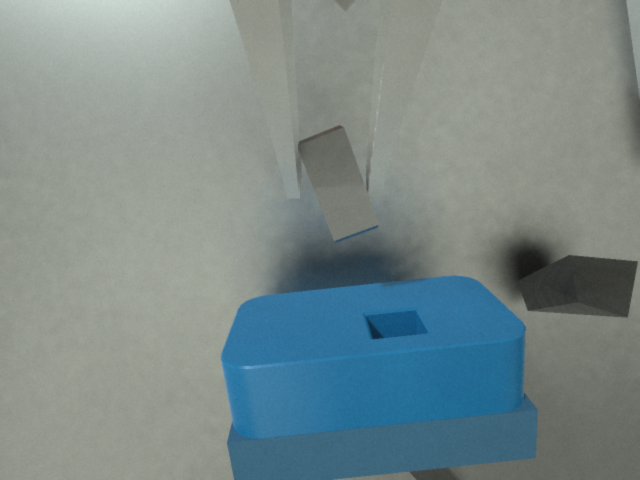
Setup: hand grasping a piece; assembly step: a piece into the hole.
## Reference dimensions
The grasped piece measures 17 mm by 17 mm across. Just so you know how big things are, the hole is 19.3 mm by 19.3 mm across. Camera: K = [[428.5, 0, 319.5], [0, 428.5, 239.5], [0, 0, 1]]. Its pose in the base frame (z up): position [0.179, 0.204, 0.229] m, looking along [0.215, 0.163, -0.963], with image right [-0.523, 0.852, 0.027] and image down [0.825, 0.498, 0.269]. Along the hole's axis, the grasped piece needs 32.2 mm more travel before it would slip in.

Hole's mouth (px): x=395, y=322
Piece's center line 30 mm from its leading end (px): x=327, y=153
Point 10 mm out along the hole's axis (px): x=393, y=296
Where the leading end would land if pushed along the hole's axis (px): x=363, y=309
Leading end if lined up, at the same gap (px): x=390, y=236

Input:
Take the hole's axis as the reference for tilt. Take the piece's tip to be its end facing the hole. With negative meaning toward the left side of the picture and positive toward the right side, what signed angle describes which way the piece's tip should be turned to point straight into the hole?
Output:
-15°

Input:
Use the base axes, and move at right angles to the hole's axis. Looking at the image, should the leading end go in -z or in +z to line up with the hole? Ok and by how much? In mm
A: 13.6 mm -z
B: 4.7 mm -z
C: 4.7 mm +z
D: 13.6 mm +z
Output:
D

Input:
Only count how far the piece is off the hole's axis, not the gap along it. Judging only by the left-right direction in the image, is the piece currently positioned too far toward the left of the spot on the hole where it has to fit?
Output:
Yes

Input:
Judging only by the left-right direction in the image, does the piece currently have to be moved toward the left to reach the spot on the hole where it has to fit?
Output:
No

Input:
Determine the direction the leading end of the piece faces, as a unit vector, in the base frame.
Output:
[0.60, 0.80, 0.03]

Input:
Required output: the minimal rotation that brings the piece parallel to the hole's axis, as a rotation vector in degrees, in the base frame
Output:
[-1, 1, -15]

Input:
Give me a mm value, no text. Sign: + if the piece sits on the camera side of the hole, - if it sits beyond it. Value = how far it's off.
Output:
-12.2

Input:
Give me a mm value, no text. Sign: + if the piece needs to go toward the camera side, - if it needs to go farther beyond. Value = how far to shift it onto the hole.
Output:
12.2

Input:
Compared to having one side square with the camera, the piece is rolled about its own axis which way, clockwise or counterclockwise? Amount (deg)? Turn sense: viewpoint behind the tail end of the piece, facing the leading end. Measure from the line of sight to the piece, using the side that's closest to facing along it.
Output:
Clockwise, 2°
